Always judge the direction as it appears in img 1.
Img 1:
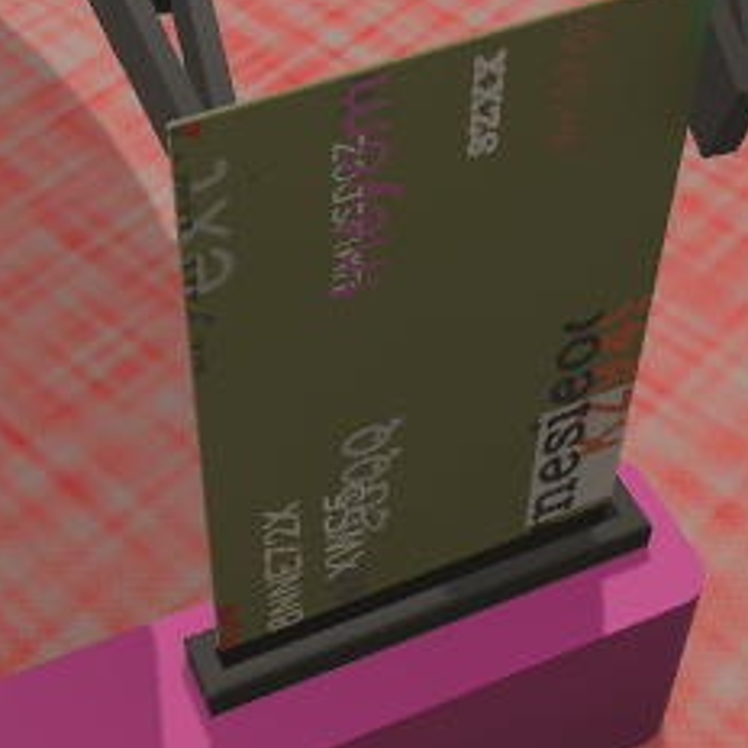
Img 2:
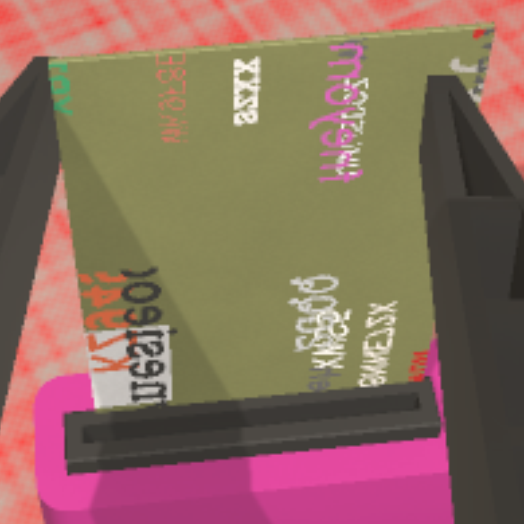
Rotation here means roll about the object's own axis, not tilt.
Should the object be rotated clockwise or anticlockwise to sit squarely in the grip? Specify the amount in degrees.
Clockwise, 9°
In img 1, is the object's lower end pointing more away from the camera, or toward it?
Away
